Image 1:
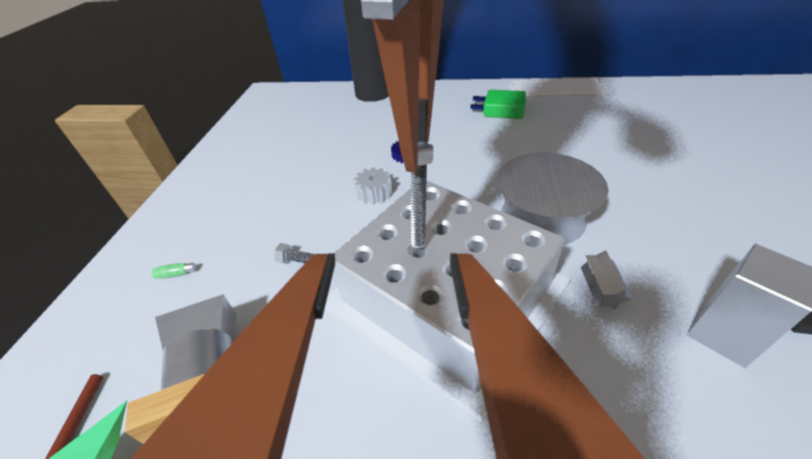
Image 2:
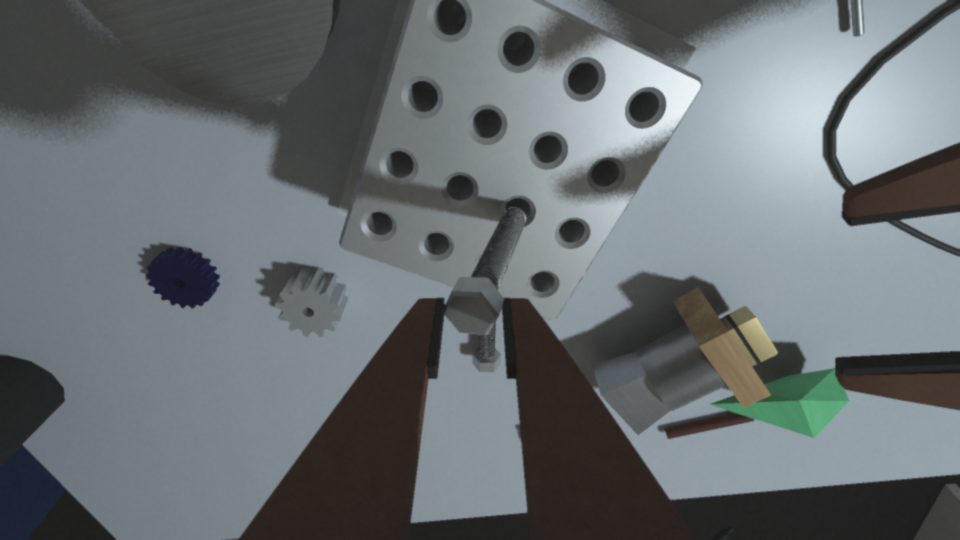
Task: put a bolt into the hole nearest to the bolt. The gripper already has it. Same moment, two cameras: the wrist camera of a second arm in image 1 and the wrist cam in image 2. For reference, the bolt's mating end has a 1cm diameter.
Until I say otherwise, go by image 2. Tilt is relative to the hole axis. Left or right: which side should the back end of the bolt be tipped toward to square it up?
Right
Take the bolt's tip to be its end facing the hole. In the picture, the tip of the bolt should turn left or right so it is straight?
left
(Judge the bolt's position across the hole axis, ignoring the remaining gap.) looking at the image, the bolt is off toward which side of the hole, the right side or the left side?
the left side
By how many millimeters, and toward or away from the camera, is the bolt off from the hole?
1 mm away from the camera.
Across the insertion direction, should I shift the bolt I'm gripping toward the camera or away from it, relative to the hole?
I should shift it toward the camera.
